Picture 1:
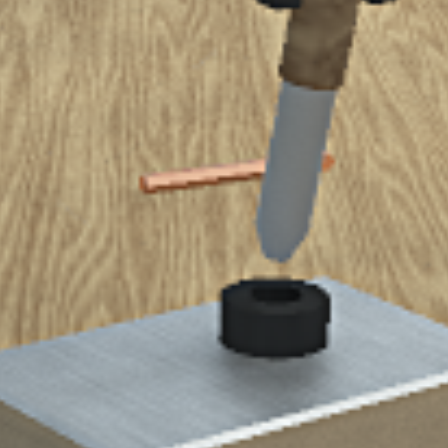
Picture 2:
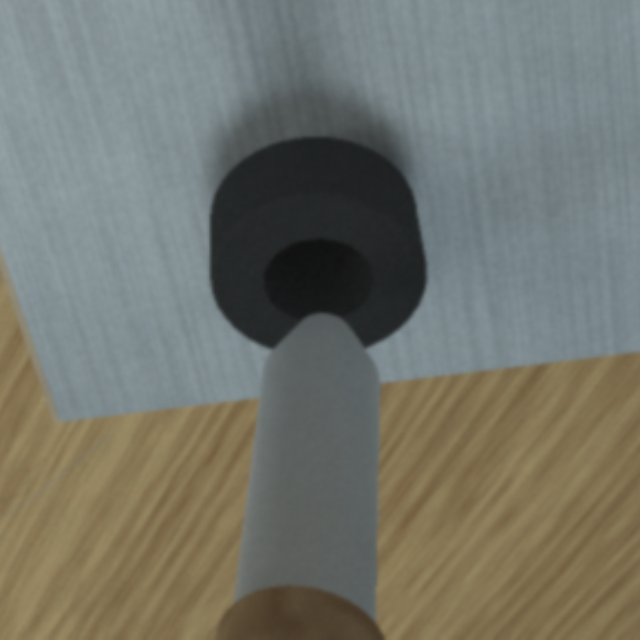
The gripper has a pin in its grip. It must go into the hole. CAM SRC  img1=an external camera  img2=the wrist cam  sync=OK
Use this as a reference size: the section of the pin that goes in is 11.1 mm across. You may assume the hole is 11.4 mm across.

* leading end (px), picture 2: x=324, y=336
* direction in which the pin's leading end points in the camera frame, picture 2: [0.17, -0.42, 0.89]

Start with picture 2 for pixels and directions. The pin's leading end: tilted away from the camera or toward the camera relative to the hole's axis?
away
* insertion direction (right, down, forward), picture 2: [0.06, -0.52, 0.85]
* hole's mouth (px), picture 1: x=275, y=294
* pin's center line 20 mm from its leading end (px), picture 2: x=313, y=478
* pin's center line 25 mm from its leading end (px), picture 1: x=298, y=141
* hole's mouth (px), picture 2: x=318, y=281
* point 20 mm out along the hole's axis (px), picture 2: x=331, y=427
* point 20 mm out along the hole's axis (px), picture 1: x=278, y=201
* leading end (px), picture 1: x=276, y=256
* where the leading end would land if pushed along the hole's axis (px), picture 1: x=274, y=294
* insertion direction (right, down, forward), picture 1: [-0.04, 0.95, 0.30]
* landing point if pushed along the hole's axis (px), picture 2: x=319, y=280

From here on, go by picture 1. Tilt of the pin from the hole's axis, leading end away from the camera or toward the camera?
away
